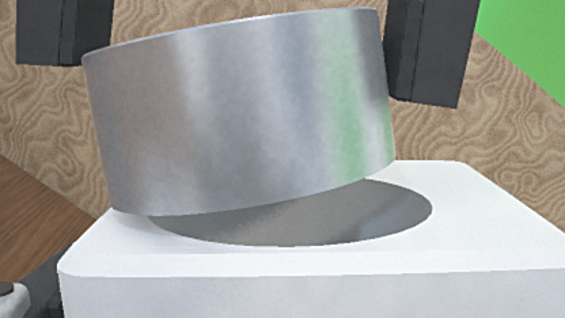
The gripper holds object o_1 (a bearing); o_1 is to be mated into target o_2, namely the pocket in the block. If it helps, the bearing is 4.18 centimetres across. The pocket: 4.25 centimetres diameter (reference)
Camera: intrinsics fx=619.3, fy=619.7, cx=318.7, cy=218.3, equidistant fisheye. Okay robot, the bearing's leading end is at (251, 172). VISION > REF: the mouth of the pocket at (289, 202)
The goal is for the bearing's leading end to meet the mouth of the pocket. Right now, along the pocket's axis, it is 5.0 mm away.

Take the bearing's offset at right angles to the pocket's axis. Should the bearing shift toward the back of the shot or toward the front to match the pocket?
Toward the back
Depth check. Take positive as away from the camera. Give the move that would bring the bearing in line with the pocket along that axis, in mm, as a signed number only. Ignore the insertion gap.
+1.6
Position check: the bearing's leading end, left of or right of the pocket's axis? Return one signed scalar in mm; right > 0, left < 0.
-5.5
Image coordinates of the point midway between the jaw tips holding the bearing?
(235, 77)
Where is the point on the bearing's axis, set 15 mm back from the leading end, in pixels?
(234, 69)
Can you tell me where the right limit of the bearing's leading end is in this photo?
(392, 150)
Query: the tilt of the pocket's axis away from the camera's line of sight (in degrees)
76
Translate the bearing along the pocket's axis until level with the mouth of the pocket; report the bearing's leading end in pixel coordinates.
(252, 205)
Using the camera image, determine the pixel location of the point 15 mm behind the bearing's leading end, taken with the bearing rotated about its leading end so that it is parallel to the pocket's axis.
(249, 68)
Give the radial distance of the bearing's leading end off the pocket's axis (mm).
5.8
